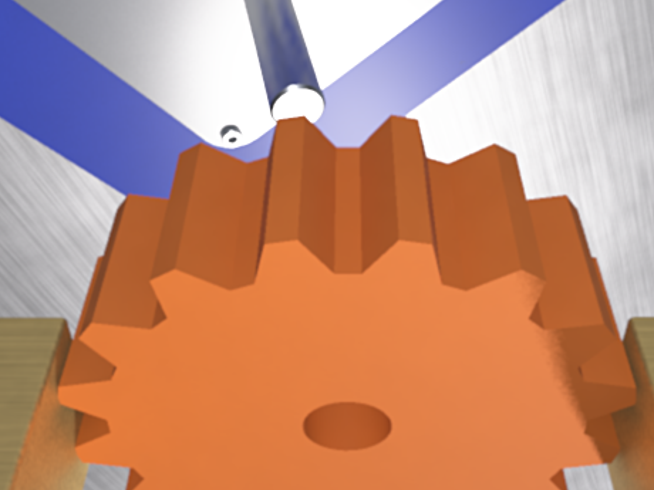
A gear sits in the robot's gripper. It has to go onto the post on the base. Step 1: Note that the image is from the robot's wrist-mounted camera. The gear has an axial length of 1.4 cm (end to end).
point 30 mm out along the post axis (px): (348, 288)
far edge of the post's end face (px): (303, 126)
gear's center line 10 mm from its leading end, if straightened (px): (370, 381)
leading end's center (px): (347, 296)
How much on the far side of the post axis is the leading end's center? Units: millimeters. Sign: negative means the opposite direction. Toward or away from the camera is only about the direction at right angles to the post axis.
-0.5
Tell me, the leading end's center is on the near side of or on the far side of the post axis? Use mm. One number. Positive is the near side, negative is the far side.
0.5
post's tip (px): (298, 109)
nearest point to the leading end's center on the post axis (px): (350, 297)
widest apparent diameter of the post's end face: 50 px
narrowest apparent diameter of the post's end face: 36 px
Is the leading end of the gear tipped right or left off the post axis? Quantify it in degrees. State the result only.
right, 13°
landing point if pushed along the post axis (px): (295, 107)
